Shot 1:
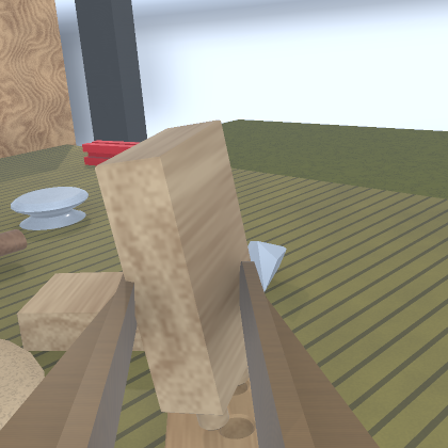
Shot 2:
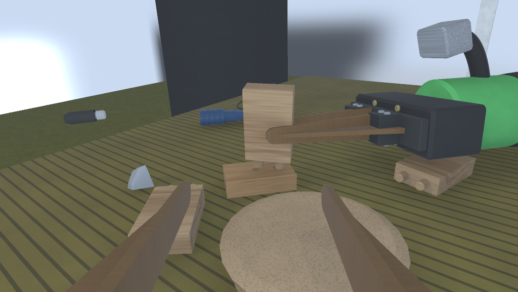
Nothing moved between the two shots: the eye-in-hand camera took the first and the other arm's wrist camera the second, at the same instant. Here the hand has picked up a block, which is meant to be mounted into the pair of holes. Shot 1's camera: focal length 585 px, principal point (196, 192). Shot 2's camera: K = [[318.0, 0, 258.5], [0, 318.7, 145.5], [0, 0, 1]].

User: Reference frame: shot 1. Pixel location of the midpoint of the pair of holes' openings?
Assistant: (234, 404)

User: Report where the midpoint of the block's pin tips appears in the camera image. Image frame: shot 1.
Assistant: (225, 399)

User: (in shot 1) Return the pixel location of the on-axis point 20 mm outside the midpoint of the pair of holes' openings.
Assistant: (228, 336)

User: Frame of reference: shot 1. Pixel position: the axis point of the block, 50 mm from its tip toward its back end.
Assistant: (182, 220)

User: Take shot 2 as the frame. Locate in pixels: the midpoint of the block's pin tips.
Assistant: (269, 166)

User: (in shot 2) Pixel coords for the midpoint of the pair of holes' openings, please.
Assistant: (267, 167)

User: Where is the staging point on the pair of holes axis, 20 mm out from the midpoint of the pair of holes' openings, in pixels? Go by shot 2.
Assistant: (267, 146)

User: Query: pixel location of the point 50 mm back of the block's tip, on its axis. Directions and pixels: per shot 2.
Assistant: (269, 111)

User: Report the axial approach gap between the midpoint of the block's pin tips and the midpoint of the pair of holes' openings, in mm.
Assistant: 2.2 mm

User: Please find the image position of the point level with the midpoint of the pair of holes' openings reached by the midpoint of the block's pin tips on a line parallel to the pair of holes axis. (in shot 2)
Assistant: (269, 168)

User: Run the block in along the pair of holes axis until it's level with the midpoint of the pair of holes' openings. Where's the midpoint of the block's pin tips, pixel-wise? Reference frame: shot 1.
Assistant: (226, 406)

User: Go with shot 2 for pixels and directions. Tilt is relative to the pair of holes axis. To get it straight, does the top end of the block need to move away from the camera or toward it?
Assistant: Away

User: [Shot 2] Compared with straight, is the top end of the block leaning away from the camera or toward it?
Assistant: Toward

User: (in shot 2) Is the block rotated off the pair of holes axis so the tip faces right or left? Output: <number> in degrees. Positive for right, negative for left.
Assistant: -1

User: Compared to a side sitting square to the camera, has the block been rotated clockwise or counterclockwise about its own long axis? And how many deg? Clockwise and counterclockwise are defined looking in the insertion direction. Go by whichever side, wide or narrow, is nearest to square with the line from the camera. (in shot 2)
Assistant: clockwise, 9°

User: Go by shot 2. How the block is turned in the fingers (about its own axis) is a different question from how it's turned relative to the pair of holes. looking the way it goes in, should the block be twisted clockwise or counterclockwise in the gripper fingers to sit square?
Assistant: counterclockwise

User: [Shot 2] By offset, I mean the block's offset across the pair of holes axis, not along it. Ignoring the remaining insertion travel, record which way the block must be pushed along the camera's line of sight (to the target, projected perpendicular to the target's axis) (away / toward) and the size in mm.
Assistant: Away, 1.9 mm

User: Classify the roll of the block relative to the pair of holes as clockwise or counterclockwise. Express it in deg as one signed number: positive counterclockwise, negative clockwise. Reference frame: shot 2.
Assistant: -21
